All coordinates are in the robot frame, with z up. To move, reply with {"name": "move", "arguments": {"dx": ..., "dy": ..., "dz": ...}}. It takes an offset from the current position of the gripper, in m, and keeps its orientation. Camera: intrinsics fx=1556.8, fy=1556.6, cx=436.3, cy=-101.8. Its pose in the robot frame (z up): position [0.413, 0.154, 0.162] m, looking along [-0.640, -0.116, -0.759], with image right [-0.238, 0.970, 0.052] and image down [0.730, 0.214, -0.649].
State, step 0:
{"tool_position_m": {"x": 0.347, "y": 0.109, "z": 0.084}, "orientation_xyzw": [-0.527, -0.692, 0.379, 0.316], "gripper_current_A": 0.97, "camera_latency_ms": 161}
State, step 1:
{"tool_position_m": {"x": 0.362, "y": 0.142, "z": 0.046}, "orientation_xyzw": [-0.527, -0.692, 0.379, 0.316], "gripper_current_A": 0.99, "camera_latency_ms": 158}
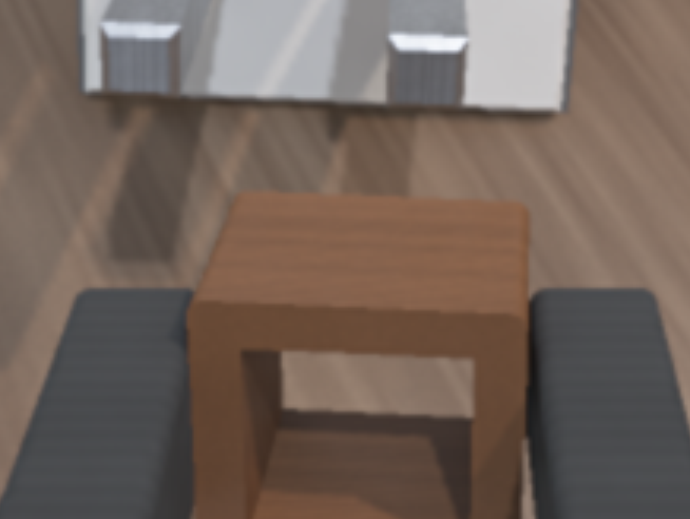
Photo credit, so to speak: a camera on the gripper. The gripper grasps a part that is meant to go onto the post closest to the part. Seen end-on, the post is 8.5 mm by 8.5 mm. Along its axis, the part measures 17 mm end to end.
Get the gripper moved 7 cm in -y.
{"name": "move", "arguments": {"dx": 0.000, "dy": -0.070, "dz": 0.000}}
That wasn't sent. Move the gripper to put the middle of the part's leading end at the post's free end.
{"name": "move", "arguments": {"dx": -0.037, "dy": -0.004, "dz": -0.018}}
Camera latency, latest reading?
158 ms
